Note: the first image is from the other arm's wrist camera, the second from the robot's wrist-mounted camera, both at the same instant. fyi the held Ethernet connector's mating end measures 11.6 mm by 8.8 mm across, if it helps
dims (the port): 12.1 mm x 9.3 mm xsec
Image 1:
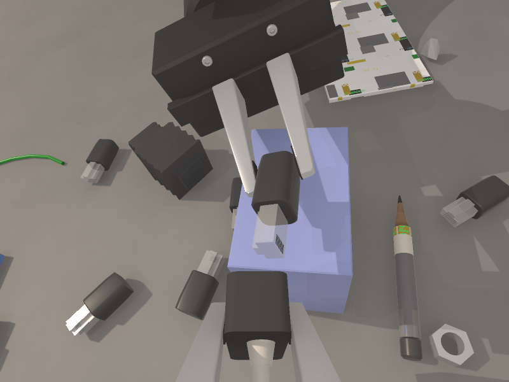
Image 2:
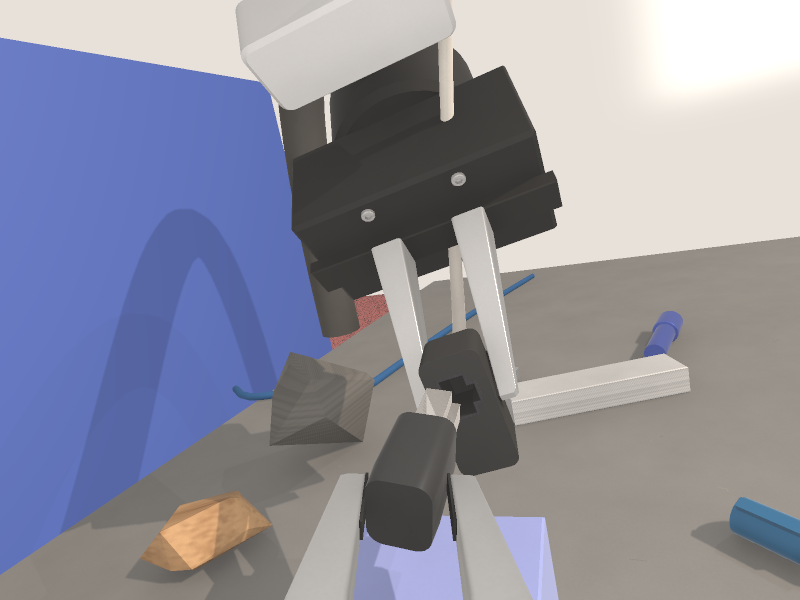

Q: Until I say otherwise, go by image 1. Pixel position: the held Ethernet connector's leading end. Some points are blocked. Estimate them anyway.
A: [269, 250]
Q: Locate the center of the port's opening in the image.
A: [259, 287]
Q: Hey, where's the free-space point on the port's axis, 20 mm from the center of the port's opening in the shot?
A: [259, 233]
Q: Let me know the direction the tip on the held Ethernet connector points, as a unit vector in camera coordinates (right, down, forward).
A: [-0.14, 0.78, -0.60]
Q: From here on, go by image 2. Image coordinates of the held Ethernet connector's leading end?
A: [439, 408]
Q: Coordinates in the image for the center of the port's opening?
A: [457, 397]
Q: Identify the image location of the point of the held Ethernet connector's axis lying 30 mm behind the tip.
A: [409, 486]
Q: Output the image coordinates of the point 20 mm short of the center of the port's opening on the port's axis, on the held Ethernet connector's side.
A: [455, 436]
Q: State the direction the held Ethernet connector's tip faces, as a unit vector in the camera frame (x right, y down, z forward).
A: [0.27, -0.34, 0.90]
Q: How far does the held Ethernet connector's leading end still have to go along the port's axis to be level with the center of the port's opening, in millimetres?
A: 11.1 mm
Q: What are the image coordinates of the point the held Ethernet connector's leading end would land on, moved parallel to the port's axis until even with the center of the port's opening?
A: [441, 389]
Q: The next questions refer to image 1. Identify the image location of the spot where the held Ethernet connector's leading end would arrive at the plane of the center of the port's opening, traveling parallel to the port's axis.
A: [270, 282]
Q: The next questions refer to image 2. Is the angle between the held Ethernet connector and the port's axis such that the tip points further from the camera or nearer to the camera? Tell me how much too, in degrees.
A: Nearer, 4°
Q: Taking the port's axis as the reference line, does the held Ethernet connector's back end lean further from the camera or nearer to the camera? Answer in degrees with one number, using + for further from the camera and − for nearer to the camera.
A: +4
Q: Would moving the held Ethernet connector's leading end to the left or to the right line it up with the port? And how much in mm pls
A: Right, 4.7 mm
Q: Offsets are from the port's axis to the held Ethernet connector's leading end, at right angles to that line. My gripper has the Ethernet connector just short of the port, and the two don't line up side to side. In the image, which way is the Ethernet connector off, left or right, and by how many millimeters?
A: Left, 4.7 mm
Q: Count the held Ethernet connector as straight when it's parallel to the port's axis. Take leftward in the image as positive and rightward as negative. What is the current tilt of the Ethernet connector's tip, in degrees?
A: -8°
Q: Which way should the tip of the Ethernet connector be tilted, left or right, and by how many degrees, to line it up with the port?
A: Left, 8 degrees
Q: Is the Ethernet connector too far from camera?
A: No
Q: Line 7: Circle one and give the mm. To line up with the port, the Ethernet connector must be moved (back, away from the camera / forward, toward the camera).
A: Back, away from the camera, 2.0 mm
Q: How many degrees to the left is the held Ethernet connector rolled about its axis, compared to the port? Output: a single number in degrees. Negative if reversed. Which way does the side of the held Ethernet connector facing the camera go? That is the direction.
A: -22
